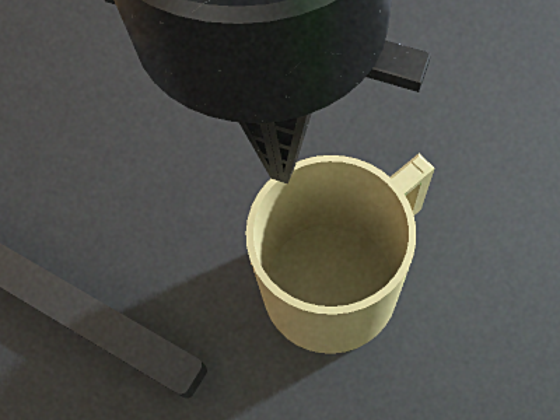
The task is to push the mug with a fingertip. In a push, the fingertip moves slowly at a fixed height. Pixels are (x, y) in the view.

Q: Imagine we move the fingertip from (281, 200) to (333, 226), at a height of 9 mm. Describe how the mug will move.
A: It slides, and turns clockwise by about 25° (seen from above).
